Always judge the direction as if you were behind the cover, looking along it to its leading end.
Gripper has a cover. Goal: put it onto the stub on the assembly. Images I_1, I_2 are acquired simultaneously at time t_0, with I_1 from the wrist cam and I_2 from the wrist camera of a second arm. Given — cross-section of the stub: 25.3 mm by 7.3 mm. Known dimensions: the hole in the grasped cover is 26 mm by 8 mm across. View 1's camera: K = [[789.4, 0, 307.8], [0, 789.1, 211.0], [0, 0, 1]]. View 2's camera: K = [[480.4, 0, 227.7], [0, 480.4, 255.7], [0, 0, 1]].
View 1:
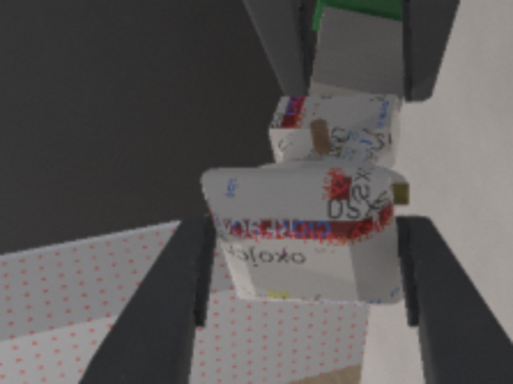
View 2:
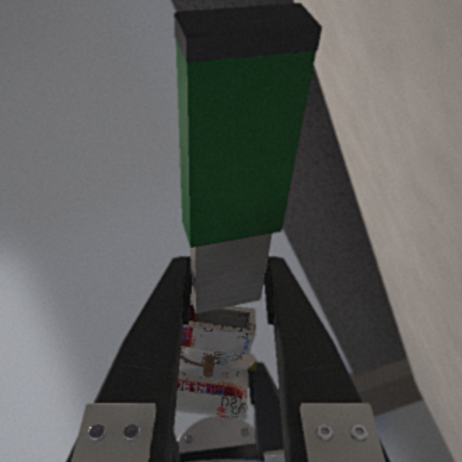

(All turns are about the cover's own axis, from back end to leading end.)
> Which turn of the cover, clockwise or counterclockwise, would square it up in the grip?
clockwise

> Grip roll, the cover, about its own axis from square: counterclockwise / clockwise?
counterclockwise

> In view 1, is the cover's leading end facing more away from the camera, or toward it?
away
